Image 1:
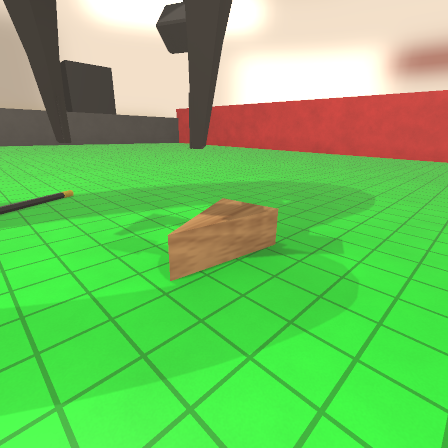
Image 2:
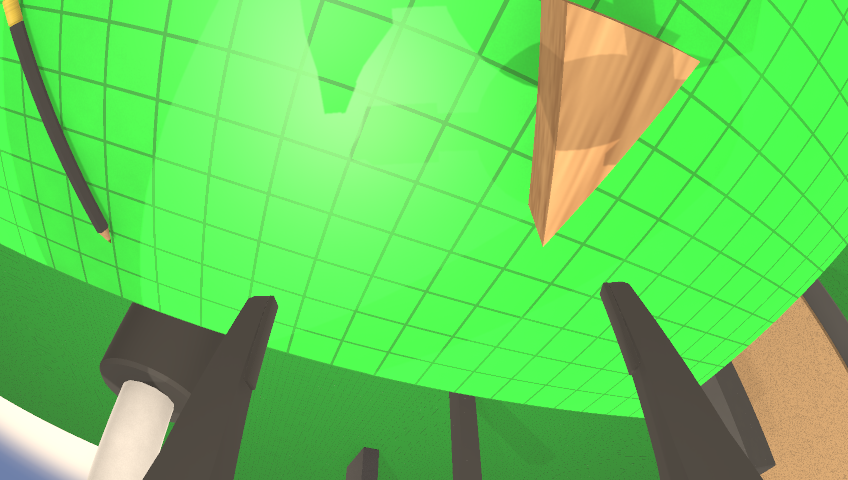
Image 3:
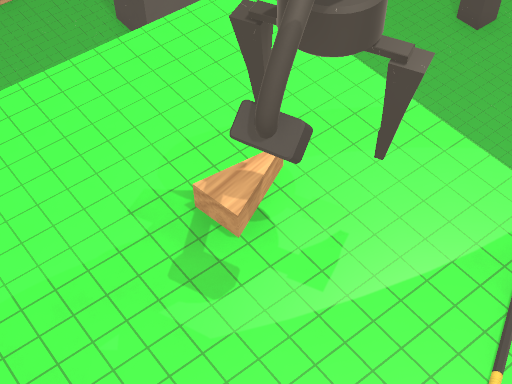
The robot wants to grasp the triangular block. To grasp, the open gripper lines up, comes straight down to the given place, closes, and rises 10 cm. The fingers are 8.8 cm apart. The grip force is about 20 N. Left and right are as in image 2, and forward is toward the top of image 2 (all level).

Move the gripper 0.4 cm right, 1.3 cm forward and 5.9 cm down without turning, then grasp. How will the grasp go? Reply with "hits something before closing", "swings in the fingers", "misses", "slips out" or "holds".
hits something before closing
